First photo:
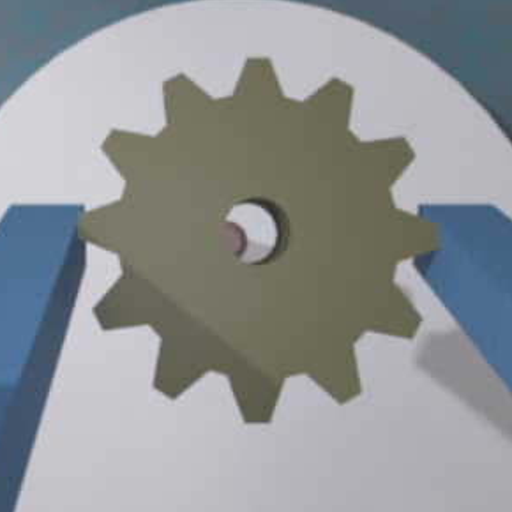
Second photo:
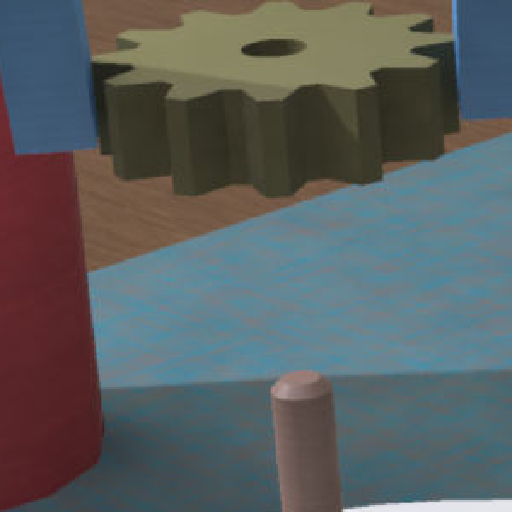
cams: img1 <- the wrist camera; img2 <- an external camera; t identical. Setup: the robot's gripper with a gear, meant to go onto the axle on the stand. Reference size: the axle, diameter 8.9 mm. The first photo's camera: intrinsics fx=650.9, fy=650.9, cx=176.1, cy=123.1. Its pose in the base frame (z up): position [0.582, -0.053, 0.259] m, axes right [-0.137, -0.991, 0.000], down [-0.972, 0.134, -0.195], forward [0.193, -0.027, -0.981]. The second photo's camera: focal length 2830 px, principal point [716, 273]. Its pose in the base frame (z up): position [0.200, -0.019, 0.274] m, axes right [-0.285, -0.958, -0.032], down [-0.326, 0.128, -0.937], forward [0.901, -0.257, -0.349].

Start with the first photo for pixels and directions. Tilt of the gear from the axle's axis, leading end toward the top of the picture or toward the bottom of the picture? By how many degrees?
0°
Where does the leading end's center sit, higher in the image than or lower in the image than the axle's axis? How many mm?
1 mm higher
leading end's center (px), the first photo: [247, 233]
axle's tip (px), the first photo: [227, 241]
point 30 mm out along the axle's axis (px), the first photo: [241, 237]
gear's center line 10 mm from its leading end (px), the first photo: [254, 231]
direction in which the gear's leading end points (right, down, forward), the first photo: [0.00, 0.19, 0.98]
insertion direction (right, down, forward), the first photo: [0.00, 0.20, 0.98]
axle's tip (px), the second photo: [300, 377]
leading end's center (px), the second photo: [281, 140]
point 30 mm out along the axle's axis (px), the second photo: [283, 181]
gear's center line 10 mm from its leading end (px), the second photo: [276, 71]
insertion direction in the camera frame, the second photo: [0.03, 0.94, 0.35]
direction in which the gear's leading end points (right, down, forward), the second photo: [0.03, 0.93, 0.35]
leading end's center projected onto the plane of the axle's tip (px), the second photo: [303, 375]
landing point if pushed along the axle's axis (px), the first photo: [229, 238]
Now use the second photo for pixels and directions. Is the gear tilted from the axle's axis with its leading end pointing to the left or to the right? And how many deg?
0°
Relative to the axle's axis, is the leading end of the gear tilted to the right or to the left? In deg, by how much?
0°
